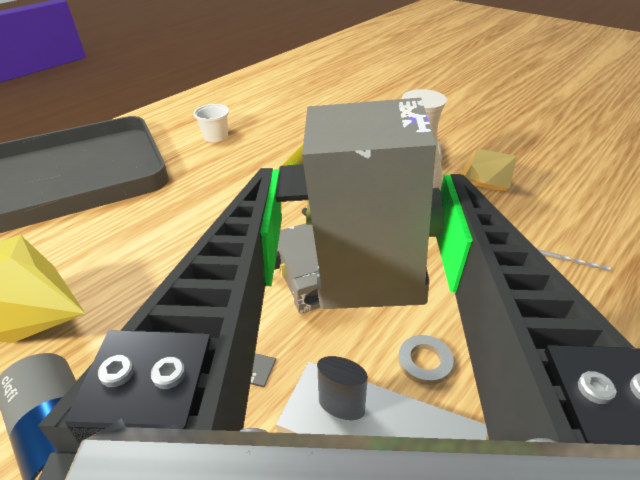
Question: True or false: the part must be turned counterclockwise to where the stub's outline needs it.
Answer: False

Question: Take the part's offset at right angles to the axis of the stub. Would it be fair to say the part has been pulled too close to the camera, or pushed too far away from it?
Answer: pulled

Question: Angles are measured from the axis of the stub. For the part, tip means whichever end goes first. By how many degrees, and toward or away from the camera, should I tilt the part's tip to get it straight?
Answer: 2 degrees, toward the camera.

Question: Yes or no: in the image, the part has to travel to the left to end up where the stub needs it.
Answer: Yes

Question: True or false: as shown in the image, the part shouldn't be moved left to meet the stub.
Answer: False

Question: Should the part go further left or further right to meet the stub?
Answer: left

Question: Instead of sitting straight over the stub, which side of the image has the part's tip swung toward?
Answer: Right
